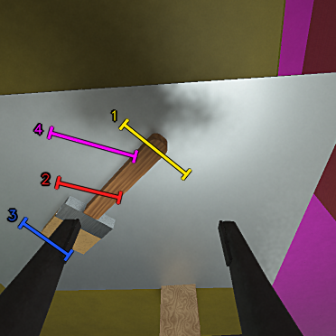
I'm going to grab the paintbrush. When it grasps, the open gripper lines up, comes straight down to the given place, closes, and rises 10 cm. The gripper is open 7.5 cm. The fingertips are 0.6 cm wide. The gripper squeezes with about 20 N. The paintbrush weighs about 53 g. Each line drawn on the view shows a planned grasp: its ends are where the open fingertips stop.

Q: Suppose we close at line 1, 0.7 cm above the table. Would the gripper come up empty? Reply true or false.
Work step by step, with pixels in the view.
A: Open fingertips: (123, 124) and (186, 174)
Way in: clear.
The fingers overlap it by 0.5 cm from their tips.
Width at the pads: 1.7 cm
Once gripped, the pads press on it head-on.
Weight: about 53 g
Center of mass: (92, 212), 11.0 cm horizontally from the middle of where it's gripped
The pads can hold that.
Answer: false
